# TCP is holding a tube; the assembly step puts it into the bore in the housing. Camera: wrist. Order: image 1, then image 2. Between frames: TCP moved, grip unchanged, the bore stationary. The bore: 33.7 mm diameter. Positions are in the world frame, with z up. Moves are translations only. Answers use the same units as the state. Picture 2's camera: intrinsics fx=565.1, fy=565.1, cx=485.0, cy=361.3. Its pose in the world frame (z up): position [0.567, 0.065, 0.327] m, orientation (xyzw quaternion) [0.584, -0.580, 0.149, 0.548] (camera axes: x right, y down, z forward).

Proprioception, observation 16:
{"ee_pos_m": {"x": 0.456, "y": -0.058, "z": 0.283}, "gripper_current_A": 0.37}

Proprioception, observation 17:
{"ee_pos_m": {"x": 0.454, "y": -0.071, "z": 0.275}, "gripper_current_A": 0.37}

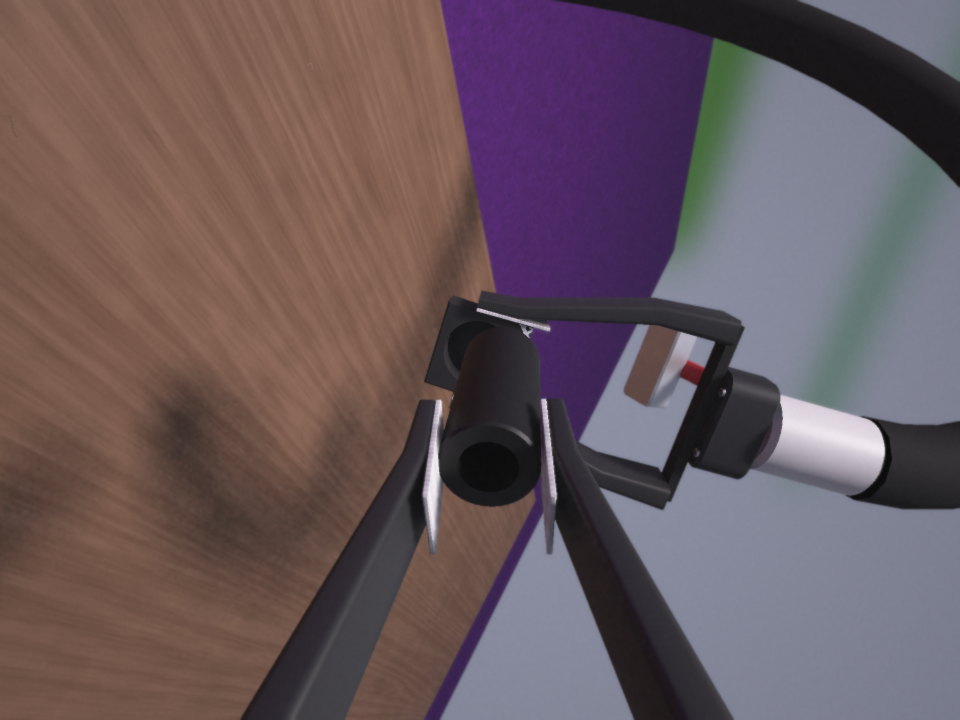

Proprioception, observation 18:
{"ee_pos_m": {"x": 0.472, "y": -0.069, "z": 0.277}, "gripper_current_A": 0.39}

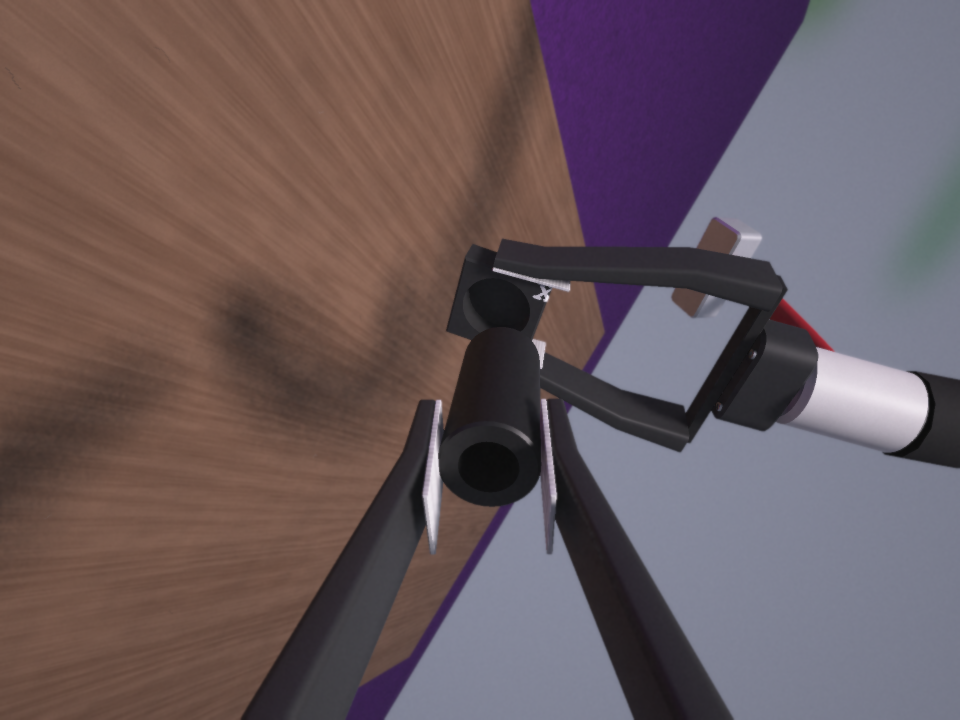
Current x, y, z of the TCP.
{"x": 0.472, "y": -0.069, "z": 0.277}
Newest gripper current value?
0.39 A
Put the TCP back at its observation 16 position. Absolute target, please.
{"x": 0.456, "y": -0.058, "z": 0.283}
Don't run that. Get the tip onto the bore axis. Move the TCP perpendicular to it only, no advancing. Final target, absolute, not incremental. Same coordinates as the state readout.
{"x": 0.454, "y": -0.068, "z": 0.265}
